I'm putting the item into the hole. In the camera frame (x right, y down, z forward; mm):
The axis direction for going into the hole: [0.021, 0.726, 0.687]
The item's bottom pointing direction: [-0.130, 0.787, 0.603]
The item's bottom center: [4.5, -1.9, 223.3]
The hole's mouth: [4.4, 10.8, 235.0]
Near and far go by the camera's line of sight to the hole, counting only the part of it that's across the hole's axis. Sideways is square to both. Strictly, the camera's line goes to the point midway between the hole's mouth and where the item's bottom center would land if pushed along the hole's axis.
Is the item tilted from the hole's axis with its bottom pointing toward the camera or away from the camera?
toward

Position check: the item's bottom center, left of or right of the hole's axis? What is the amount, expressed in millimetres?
1 mm right

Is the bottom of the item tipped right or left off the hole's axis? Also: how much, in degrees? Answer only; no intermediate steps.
9° left
